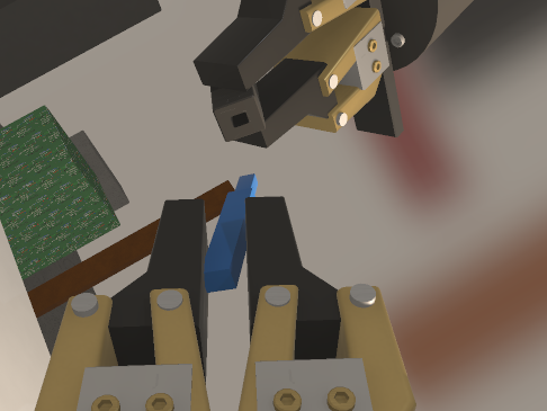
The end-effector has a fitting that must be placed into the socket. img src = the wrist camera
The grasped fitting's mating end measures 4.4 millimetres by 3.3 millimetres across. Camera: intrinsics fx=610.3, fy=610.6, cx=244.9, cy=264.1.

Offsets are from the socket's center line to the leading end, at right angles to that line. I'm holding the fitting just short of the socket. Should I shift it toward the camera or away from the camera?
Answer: I should shift it toward the camera.
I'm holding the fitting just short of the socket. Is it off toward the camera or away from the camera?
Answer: It's off away from the camera.
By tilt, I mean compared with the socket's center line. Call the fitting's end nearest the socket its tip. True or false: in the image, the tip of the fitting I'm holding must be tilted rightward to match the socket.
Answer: False
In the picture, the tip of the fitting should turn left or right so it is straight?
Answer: left
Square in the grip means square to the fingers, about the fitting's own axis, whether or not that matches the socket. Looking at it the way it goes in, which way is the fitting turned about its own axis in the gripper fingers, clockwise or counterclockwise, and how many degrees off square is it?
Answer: 15° counterclockwise
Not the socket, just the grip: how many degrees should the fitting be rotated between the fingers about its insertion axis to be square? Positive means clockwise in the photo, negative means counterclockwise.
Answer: 15°
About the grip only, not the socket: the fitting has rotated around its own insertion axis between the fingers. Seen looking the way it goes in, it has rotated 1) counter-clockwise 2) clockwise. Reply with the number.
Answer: 1
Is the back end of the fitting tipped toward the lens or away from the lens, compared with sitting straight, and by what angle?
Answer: Toward the lens, 9°
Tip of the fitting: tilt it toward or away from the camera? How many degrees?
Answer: Toward, 9°
